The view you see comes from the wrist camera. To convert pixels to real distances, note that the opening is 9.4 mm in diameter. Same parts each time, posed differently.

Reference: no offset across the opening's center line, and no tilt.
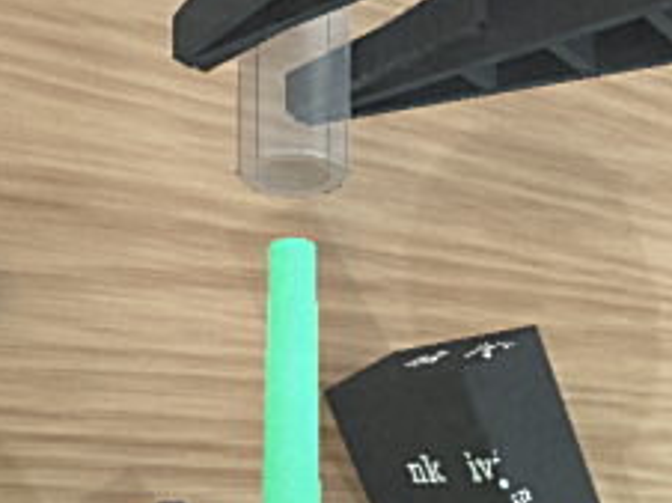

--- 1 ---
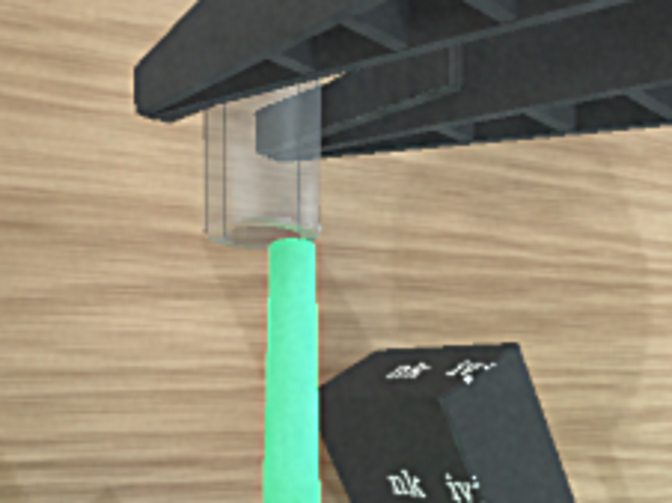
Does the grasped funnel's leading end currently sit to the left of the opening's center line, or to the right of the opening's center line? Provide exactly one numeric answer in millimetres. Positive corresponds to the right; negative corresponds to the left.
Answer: 3.7

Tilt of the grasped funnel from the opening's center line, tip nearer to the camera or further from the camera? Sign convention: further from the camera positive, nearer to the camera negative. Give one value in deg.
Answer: 6
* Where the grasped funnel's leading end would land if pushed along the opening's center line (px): (292, 243)
